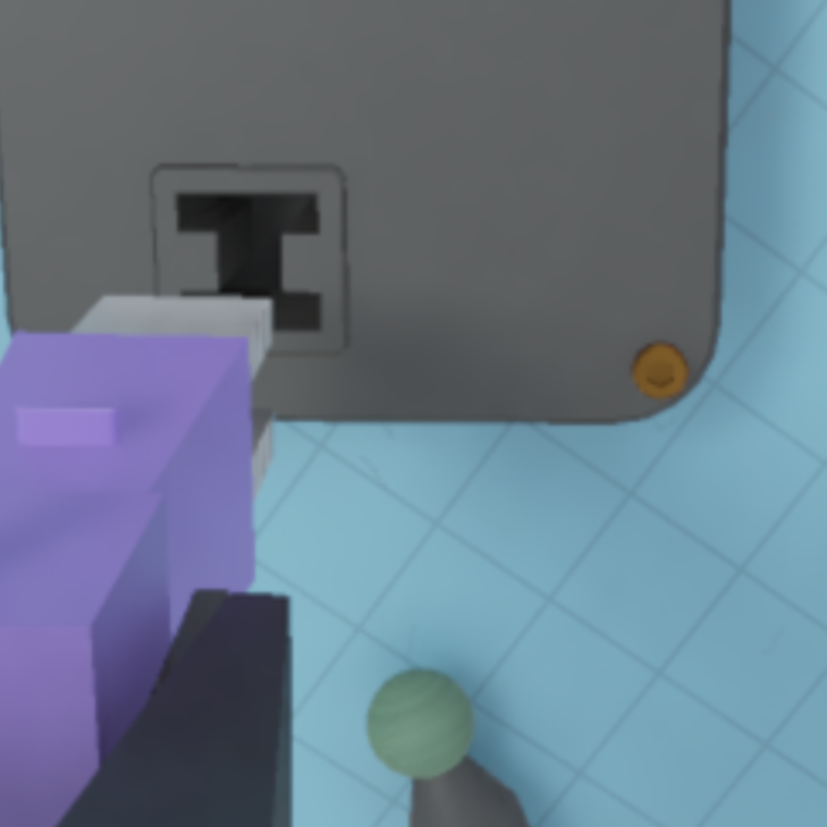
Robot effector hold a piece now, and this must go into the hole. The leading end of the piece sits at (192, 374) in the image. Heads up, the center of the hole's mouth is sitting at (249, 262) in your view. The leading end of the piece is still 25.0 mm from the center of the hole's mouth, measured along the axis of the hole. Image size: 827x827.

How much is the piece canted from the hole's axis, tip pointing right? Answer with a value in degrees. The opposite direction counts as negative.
-0.7

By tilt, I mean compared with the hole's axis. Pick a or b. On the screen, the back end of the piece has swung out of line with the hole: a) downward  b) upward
a

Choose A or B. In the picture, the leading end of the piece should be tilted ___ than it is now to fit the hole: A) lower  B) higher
A

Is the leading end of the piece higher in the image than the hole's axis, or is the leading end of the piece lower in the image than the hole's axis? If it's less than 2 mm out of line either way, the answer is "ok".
lower

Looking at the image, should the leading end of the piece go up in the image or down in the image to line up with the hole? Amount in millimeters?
3.6 mm up

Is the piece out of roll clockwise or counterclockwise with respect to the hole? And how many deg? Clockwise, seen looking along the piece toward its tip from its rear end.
0.8 degrees clockwise

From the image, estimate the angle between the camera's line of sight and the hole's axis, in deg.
14.5

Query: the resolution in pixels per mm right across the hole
11.5

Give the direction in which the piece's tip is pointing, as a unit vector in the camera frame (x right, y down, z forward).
[-0.03, -0.30, 0.95]

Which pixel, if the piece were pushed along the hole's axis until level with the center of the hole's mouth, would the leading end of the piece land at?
(247, 302)
